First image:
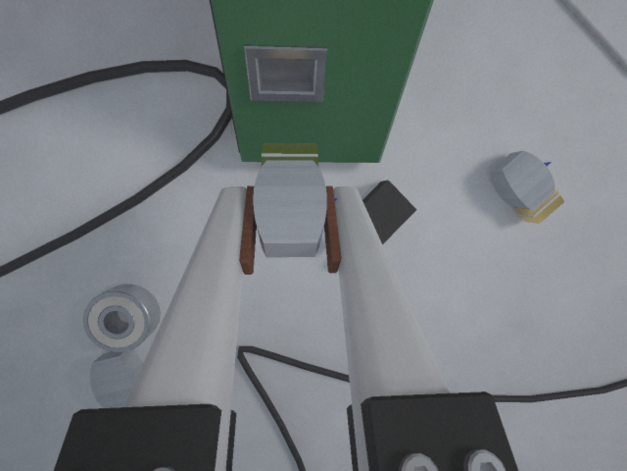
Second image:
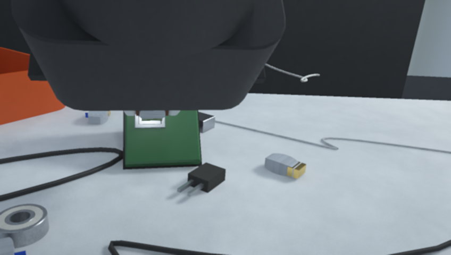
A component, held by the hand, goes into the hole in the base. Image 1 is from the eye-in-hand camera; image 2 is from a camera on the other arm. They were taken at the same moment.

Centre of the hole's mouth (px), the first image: (286, 77)
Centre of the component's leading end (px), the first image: (290, 153)
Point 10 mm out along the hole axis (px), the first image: (286, 97)
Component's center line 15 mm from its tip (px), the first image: (290, 199)
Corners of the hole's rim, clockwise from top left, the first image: (257, 60), (315, 61), (313, 92), (260, 91)
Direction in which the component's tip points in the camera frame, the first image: [-0.04, -0.87, 0.49]
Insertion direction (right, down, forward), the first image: [-0.04, -0.83, 0.55]
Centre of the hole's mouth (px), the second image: (150, 117)
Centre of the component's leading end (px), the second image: (151, 116)
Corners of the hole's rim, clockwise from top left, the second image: (139, 112), (160, 112), (160, 123), (139, 123)
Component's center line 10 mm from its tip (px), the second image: (152, 111)
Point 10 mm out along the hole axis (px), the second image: (150, 112)
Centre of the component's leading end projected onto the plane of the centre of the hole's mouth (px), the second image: (151, 127)
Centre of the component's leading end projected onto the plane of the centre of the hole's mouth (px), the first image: (289, 103)

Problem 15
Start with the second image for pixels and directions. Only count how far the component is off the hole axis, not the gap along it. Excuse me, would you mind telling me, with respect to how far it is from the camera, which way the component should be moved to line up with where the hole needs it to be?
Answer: Farther from the camera

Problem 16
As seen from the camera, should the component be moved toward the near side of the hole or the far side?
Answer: far

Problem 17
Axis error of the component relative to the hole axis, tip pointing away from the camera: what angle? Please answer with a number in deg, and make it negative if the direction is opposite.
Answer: 4

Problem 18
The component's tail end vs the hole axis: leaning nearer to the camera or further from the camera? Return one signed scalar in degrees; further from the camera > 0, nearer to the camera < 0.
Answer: -4

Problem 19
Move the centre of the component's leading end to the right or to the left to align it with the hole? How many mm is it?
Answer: 1 mm left

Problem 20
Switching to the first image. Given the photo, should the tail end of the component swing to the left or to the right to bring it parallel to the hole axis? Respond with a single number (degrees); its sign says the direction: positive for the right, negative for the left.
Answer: 0

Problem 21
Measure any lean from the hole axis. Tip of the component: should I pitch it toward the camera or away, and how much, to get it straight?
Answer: Away, 4°

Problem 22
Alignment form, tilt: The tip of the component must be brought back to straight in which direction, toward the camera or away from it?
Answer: The tip must be brought back 4° away from the camera.
